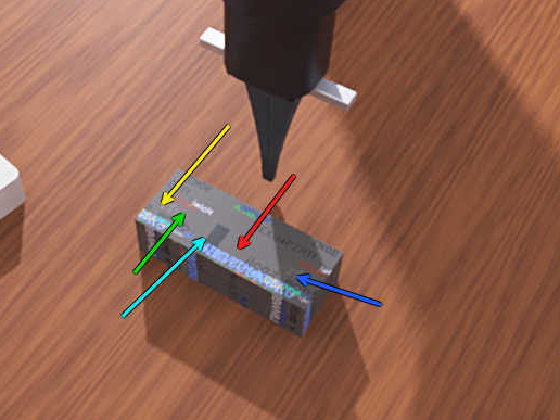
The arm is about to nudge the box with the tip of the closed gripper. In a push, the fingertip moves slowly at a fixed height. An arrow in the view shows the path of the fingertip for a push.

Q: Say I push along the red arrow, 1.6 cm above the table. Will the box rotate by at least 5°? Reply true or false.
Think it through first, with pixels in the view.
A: The push goes from (293, 176) to (239, 247).
In the view, it goes mostly down.
The center of mass is at (237, 250).
The push's line passes through the center of mass.
Pushing down, through the center of mass, slides it with almost no turn.
Answer: false
